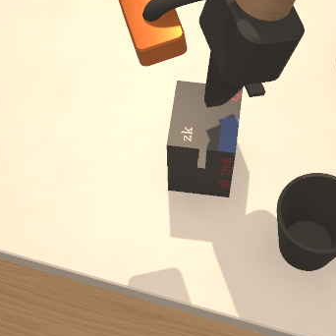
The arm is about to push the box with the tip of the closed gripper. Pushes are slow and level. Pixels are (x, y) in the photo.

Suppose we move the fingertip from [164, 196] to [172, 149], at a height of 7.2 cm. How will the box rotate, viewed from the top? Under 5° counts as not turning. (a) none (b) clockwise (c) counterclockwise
b
